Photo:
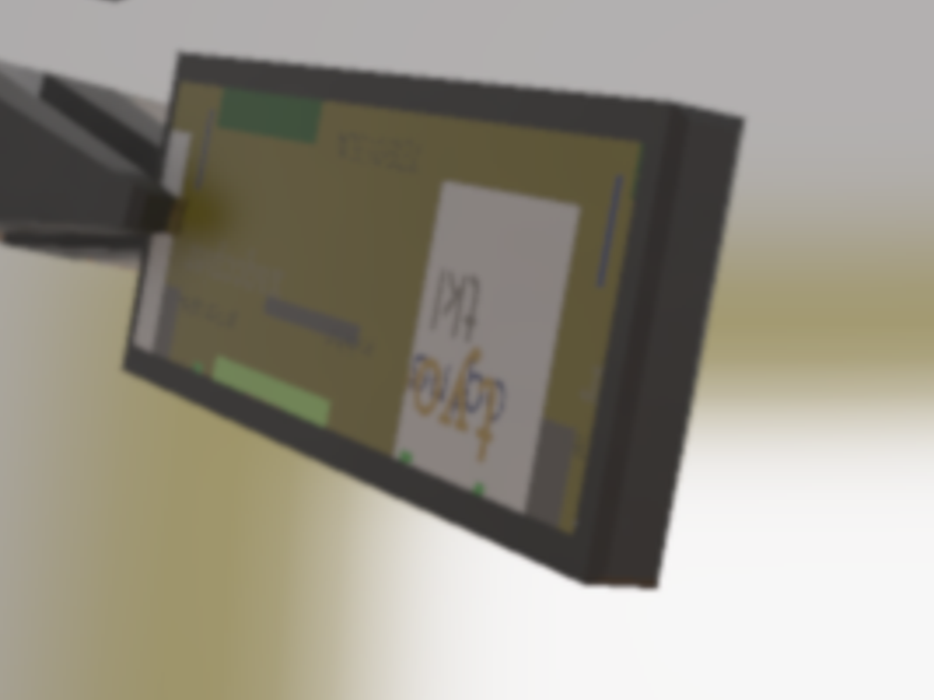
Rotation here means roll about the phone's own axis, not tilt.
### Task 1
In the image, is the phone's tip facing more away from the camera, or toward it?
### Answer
Toward

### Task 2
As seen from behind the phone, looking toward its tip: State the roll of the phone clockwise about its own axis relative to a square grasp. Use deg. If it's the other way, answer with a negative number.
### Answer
4
